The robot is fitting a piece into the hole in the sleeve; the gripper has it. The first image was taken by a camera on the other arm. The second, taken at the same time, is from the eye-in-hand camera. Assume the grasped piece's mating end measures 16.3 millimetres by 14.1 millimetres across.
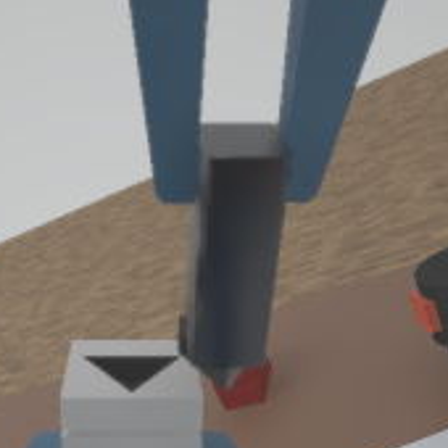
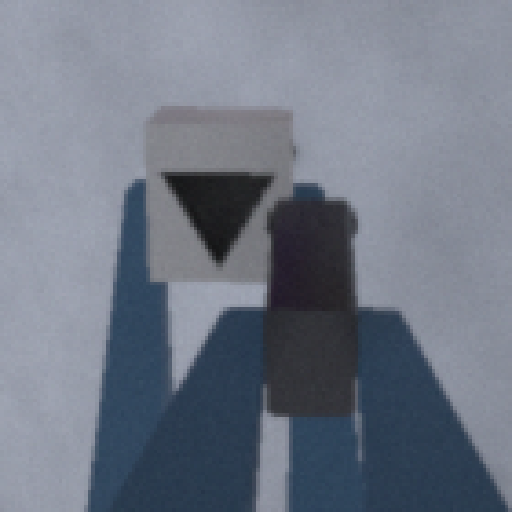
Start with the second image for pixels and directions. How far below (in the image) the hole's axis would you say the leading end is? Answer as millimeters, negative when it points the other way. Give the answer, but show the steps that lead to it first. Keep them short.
Leading end at (312, 232), hole at (218, 205)
Gap along the axis ≈ 2.0 mm
Pushed straight in, it lands at (312, 229)
Its miss has a component of 24.2 px down in the image
Scale that way ≈ 5.19 px/mm
Offset = 24.2 / 5.19 = 4.7 mm
=> 4.7
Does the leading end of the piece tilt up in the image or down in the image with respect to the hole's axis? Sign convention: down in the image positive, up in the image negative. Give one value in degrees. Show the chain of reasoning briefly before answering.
Leading end at (312, 232)
30 mm back along its center line: (311, 315)
If it were straight, that would be at (312, 281)
The difference has a component of 34.9 px down in the image
At about 5.98 px/mm, that's 34.9 / 5.98 = 5.8 mm
Its rear end leans asin(5.8 / 30) = 11° that way, so its leading end points up in the image
=> -11
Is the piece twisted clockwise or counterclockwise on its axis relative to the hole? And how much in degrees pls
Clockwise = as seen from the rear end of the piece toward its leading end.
Counterclockwise, 1°
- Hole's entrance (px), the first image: (131, 366)
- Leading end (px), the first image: (220, 365)
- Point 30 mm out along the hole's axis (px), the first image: (131, 218)
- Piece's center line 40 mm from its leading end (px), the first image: (238, 163)
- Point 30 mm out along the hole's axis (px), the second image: (201, 250)
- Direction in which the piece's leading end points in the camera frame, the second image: [-0.01, -0.50, 0.87]
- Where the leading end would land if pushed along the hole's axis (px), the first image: (219, 375)
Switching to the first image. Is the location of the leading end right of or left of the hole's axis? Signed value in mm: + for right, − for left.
17.7
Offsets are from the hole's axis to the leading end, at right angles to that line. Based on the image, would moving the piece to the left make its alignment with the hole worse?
No
